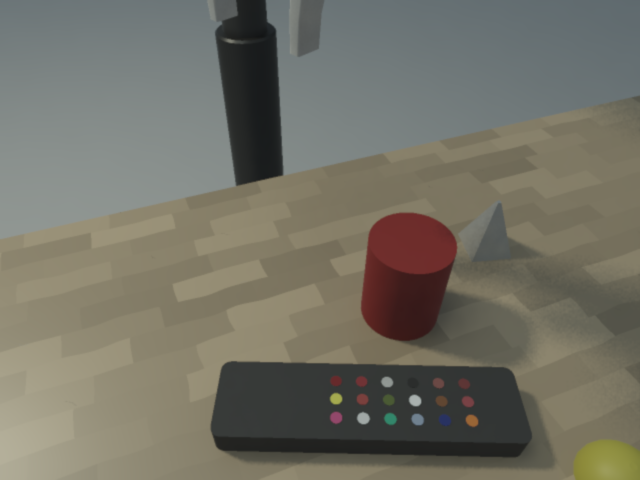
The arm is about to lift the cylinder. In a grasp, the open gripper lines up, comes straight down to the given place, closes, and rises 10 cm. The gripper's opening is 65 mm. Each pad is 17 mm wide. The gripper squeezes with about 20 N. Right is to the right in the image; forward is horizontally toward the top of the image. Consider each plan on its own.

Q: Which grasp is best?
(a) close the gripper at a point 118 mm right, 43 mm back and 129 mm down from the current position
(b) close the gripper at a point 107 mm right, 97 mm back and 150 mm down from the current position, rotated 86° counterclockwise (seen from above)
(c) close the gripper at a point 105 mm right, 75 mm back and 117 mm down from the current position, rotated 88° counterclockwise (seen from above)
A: (c)

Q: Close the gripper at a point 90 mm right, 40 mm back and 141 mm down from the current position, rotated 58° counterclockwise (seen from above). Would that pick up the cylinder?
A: No

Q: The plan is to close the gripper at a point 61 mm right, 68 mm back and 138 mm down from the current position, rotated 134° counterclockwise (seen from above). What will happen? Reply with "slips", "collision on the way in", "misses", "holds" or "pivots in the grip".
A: slips

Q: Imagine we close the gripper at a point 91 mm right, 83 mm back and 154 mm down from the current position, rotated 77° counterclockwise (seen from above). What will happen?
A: A finger hits the cylinder on the way in.

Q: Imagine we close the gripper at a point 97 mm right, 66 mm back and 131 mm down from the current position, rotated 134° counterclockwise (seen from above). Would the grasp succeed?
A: Yes

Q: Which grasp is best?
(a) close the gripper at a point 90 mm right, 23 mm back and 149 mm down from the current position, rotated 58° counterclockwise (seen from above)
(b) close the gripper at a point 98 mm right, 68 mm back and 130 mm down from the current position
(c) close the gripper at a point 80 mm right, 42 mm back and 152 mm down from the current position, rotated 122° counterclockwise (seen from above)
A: (b)

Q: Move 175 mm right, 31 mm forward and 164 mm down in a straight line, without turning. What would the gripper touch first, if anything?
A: The solid steel pyramid

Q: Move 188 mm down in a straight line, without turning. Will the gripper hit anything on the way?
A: Yes.

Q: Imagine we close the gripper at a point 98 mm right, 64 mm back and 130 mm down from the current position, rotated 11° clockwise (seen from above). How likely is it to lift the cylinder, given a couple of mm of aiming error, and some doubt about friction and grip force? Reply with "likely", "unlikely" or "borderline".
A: borderline
